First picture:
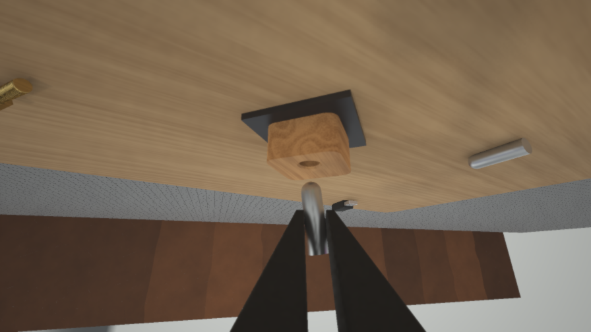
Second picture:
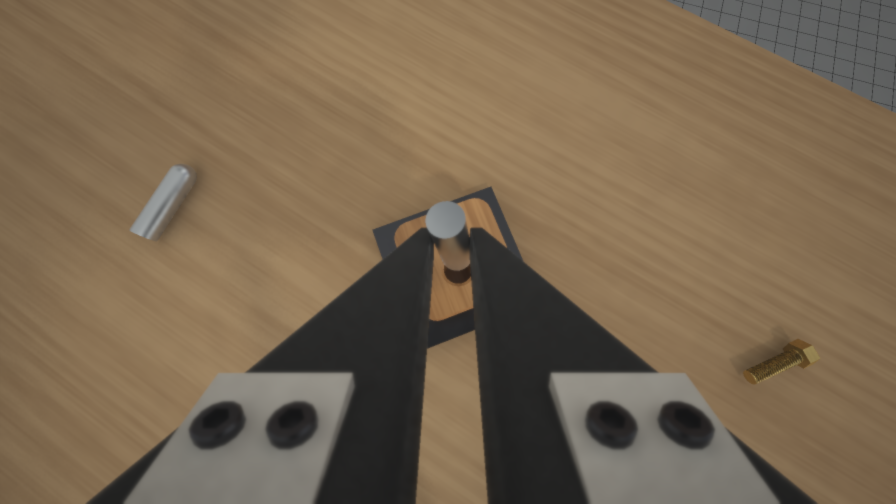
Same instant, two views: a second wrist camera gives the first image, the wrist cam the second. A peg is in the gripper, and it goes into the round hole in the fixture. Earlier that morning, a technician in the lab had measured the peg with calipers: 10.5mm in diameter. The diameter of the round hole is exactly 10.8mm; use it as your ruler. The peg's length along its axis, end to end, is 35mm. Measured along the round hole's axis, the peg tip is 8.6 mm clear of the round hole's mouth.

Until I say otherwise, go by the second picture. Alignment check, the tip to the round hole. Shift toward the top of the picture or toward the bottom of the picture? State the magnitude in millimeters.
down, 1.9 mm
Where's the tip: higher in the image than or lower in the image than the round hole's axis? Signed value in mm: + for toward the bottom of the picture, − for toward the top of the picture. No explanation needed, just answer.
-1.9
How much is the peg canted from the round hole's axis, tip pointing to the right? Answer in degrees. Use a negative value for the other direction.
6.1
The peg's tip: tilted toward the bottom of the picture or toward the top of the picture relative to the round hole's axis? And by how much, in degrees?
down, 6.4°
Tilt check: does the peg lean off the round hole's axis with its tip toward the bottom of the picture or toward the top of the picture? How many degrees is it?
down, 6.4°
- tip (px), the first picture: (310, 181)
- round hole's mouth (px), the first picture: (309, 165)
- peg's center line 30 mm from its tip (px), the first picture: (317, 242)
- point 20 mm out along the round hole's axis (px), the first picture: (310, 203)
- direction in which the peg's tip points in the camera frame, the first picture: [-0.11, -0.97, 0.24]
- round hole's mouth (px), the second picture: (458, 268)
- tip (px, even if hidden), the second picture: (458, 259)
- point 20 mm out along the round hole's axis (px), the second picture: (459, 258)
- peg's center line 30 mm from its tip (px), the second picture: (447, 227)
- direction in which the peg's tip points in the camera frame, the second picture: [0.11, 0.32, 0.94]
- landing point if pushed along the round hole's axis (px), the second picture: (457, 263)
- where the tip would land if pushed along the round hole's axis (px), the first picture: (309, 166)
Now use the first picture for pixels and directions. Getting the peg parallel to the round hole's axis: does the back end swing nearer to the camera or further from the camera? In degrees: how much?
nearer, 6.7°
